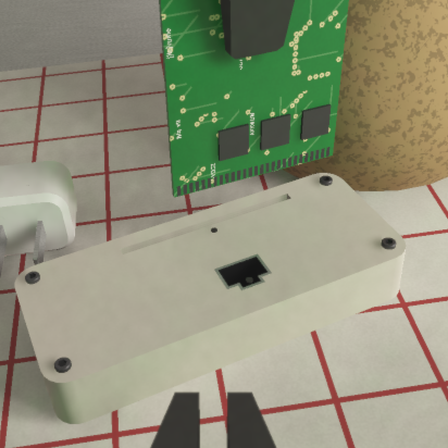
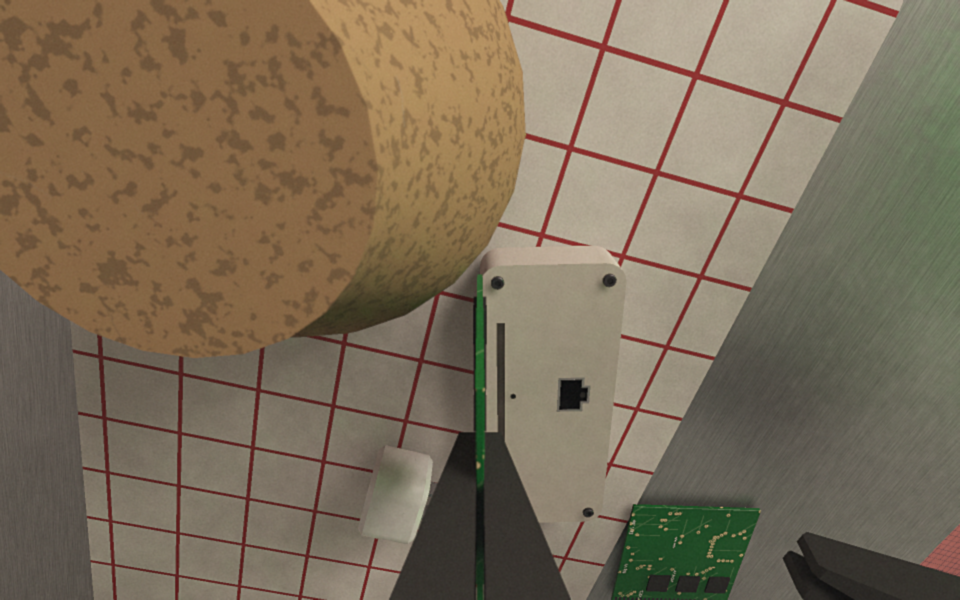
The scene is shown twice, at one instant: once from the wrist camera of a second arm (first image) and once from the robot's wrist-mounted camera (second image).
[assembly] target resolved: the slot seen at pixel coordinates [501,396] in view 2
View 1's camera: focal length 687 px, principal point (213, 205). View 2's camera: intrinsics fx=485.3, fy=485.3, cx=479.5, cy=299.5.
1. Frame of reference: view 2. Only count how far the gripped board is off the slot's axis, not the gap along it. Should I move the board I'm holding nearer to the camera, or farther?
I should move it farther.

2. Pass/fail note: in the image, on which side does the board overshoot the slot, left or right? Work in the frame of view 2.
Left

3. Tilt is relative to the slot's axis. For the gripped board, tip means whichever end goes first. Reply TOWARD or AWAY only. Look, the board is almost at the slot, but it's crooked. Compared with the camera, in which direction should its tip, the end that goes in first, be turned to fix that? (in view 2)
TOWARD

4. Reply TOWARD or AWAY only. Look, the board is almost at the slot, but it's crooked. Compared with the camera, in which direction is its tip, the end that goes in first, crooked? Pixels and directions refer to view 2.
AWAY
